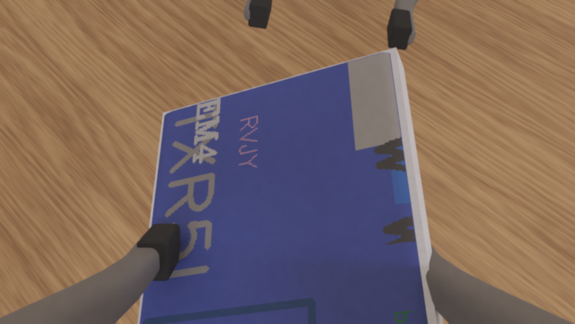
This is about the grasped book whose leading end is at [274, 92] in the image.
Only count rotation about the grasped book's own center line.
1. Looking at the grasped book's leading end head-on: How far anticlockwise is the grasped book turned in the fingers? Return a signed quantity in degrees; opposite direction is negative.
-23
